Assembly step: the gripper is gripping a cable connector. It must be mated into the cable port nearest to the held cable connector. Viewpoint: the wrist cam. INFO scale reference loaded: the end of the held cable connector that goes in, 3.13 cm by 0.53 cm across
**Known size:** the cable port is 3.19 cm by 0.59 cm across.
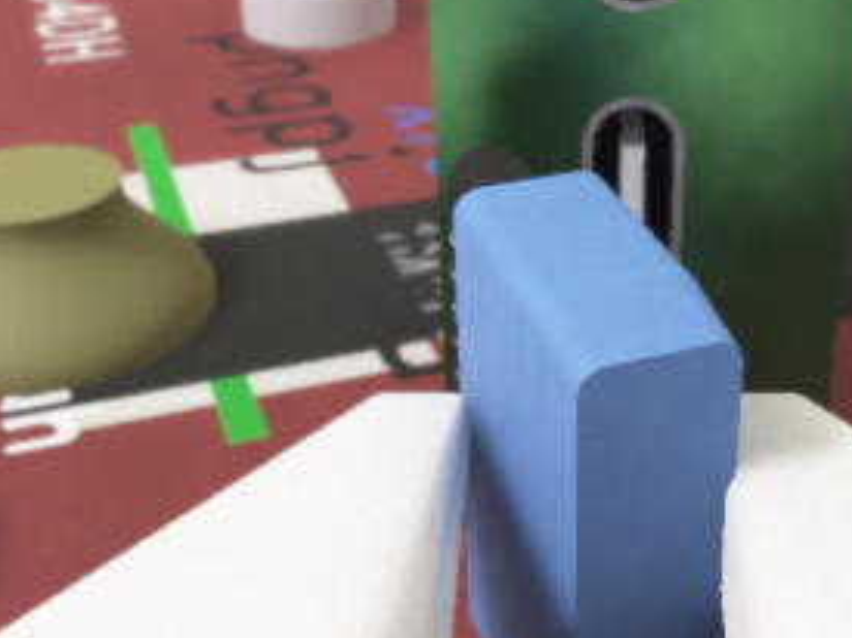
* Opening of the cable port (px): (630, 301)
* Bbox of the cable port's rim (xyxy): [589, 110, 675, 471]
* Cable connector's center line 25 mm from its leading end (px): (627, 559)
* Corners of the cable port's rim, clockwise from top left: (592, 110), (675, 110), (663, 471), (589, 471)
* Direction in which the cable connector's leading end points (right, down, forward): [-0.37, -0.44, 0.82]
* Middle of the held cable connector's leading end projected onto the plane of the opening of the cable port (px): (495, 289)
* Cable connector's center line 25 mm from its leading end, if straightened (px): (462, 569)
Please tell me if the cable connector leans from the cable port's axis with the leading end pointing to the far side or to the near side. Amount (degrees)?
Near side, 1 degree
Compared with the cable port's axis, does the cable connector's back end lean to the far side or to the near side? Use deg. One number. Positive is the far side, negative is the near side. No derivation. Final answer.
1
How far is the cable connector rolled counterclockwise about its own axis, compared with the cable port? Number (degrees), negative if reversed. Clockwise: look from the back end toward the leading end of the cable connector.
0
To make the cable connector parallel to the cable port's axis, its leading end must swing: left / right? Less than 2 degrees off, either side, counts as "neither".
Right
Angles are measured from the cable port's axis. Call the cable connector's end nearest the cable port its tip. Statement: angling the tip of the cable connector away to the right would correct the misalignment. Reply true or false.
true
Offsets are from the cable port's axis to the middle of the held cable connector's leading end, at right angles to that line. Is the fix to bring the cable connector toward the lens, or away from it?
Away from the lens, 1 mm.
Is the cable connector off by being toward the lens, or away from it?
Toward the lens, 1 mm.
